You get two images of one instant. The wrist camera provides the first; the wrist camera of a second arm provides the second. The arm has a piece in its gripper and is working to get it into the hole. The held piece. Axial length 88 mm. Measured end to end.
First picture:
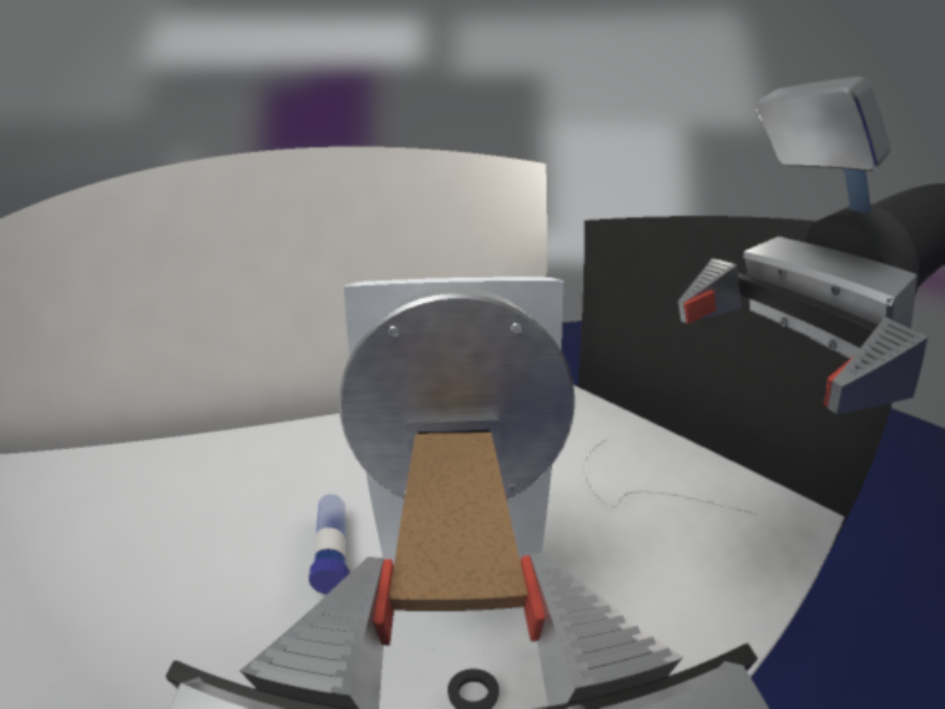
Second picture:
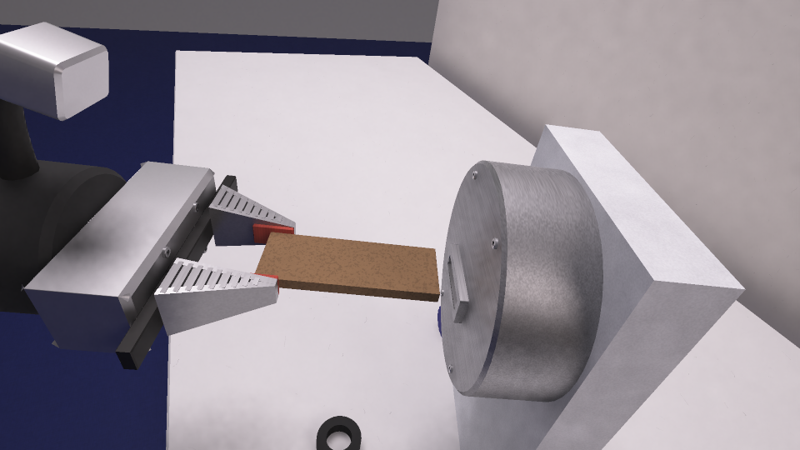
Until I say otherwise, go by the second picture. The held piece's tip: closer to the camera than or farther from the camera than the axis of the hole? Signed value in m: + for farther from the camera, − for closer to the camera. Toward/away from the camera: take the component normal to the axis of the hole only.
-0.0027
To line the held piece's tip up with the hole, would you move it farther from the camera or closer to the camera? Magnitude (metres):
farther, 0.0027 m
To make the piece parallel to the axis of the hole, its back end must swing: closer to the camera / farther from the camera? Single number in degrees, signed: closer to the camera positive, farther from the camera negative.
0
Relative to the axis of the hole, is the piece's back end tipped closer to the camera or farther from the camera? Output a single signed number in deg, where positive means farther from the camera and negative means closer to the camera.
0
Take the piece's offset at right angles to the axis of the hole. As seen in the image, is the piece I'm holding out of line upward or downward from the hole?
upward
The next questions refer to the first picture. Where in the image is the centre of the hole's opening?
(453, 437)
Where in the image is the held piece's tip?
(453, 438)
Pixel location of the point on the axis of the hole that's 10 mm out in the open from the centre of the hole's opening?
(453, 447)
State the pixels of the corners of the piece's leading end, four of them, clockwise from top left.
(415, 433), (491, 432), (490, 443), (416, 444)
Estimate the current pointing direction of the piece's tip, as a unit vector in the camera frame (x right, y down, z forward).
[-0.06, -0.27, 0.96]
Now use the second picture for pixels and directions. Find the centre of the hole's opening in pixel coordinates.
(451, 280)
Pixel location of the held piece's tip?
(436, 274)
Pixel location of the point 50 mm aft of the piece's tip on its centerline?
(339, 264)
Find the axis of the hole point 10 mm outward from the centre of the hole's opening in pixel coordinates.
(433, 278)
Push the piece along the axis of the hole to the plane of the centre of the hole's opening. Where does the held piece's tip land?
(453, 275)
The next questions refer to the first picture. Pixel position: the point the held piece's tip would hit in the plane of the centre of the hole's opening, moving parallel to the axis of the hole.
(453, 429)
